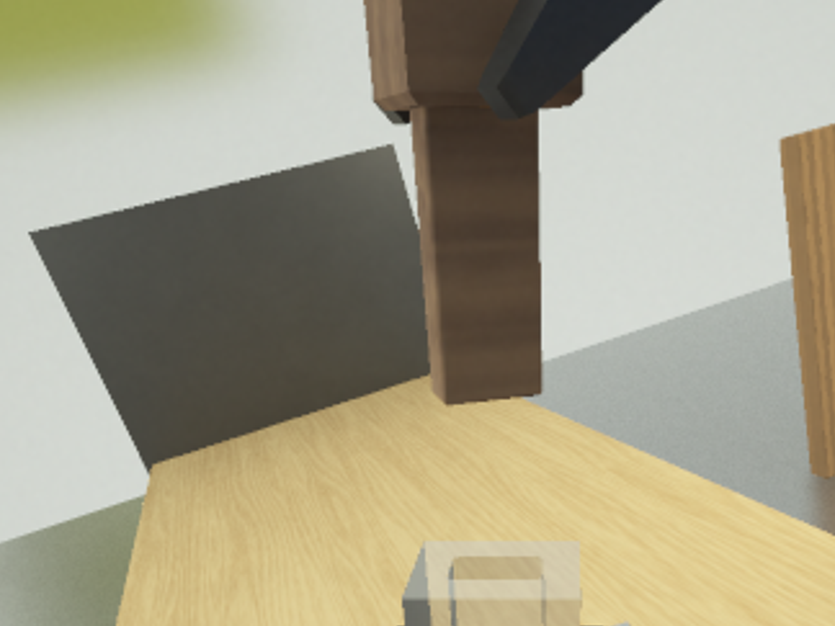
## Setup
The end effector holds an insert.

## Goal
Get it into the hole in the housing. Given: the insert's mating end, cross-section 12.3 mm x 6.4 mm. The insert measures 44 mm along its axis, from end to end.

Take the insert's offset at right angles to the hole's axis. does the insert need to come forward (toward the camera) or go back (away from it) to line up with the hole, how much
back, 1.7 mm

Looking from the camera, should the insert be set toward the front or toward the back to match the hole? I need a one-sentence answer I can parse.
It should be set toward the back.
